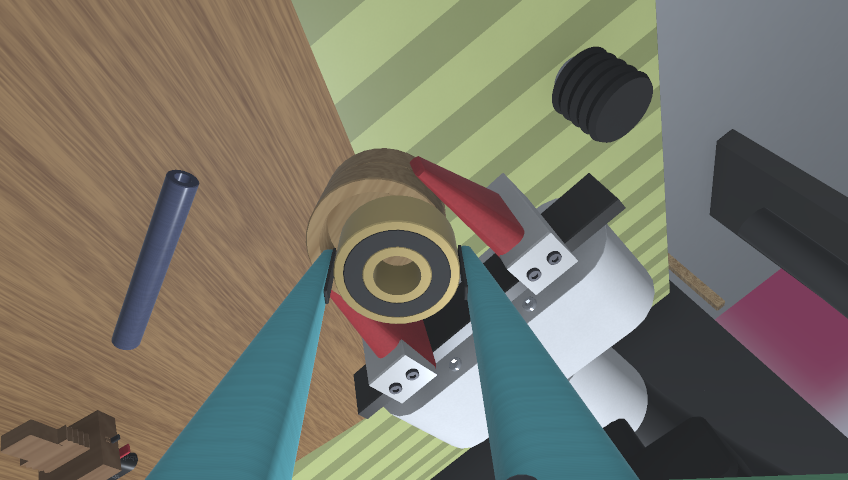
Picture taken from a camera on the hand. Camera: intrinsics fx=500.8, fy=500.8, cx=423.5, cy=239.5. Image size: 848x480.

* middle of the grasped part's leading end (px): (397, 247)
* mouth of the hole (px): (377, 246)
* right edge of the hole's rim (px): (433, 254)
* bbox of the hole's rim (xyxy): [319, 192, 434, 295]
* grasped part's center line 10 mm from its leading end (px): (397, 267)
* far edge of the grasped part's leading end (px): (390, 293)
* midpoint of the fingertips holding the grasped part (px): (397, 252)
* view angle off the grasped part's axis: 32.5 deg
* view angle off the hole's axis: 26.4 deg
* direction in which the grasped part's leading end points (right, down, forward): [-0.03, -0.52, 0.85]
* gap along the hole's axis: 2.8 mm
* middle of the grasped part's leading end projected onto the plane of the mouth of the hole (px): (398, 243)
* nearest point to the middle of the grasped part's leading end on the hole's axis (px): (376, 250)
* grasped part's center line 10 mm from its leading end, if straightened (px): (396, 263)
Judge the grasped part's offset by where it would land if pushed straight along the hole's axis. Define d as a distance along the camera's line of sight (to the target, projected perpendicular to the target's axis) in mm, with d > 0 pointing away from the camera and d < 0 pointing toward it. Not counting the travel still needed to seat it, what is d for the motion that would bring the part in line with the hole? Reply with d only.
1.9
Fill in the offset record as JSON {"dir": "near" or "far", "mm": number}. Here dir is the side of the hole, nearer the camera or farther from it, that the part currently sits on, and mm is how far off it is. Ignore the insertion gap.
{"dir": "near", "mm": 1.9}
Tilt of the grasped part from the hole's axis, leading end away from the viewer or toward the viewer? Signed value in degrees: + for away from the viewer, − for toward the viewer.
-6.1
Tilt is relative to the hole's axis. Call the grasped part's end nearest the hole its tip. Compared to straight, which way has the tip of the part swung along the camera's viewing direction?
Toward the camera
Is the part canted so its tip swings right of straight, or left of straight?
Left
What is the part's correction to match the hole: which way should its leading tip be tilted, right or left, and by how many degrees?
Right, 2.7 degrees
